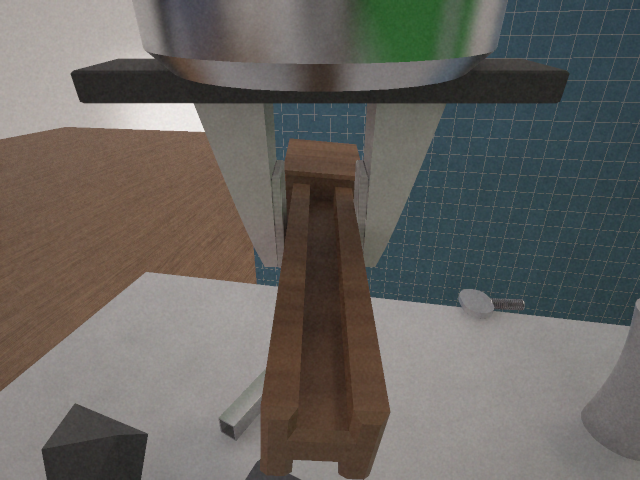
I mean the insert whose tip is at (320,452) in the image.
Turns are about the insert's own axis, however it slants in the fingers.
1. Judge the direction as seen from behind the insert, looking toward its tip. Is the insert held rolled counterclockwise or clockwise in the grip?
Counterclockwise
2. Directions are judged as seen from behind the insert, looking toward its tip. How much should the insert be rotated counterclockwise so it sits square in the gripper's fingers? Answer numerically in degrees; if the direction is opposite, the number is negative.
-5
